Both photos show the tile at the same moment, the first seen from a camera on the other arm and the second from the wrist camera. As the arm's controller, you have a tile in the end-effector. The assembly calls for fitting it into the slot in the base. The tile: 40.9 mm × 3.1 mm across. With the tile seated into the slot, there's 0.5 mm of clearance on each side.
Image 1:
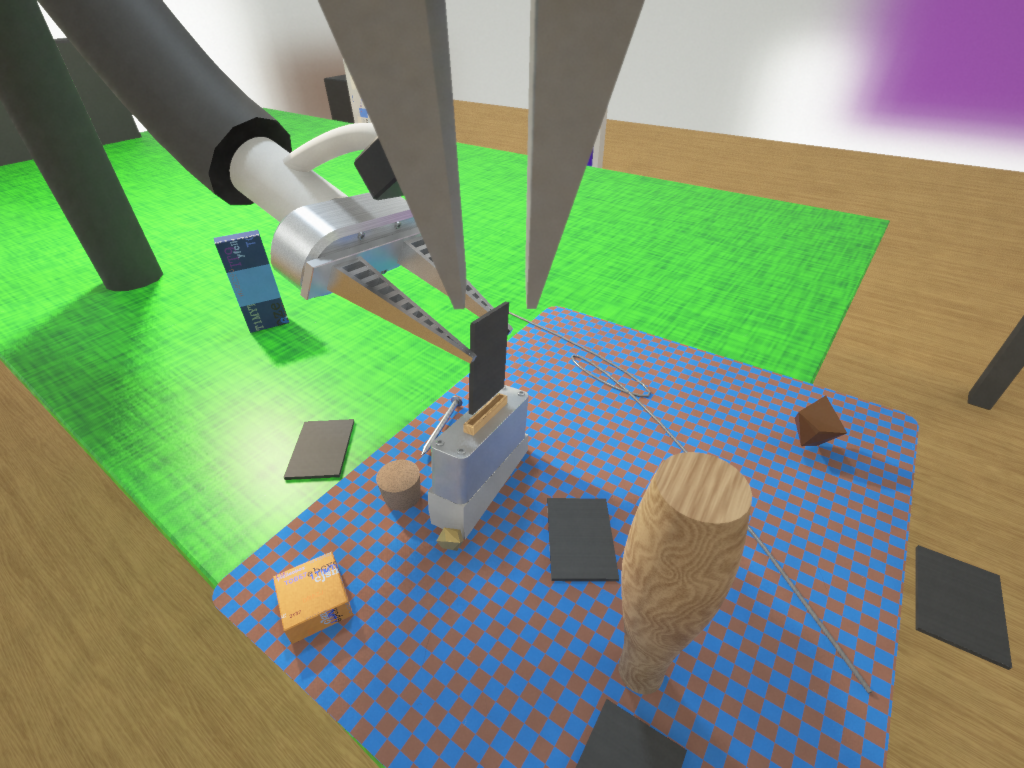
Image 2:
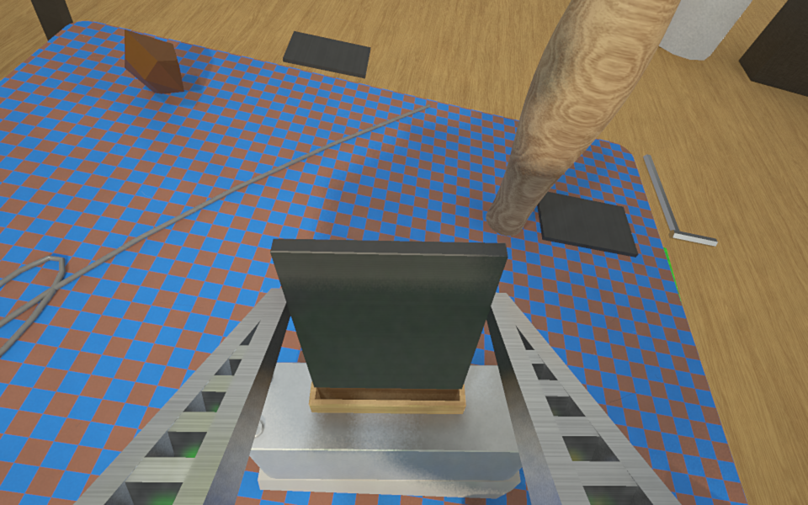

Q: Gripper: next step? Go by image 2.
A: It's lined up and straight, so guide it straight in.

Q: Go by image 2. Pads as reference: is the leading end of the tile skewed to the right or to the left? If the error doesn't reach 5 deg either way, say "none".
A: none

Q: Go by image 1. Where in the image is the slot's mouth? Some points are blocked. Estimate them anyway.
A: [486, 409]

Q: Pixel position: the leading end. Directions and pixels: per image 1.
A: [487, 399]

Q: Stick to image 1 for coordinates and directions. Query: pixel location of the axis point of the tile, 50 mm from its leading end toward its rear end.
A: [490, 329]

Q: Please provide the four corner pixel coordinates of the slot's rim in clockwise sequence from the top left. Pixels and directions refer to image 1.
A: [467, 423], [499, 394], [504, 395], [472, 425]

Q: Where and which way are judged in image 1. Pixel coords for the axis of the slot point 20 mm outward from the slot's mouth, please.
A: [487, 382]

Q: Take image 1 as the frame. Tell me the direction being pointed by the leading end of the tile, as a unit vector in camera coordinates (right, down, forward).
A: [-0.05, 0.86, 0.51]

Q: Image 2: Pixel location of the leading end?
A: [388, 383]

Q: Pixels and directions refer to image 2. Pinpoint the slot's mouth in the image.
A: [387, 393]

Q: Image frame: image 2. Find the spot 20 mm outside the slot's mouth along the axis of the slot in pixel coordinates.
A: [388, 364]

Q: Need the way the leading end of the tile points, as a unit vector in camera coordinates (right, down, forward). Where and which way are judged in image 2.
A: [-0.03, 0.61, 0.79]

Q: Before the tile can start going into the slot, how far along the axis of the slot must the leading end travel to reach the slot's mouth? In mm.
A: 7.2 mm

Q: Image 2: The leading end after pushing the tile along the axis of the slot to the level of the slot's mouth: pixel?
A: [388, 392]

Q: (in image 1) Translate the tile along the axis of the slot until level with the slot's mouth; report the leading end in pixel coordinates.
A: [486, 409]
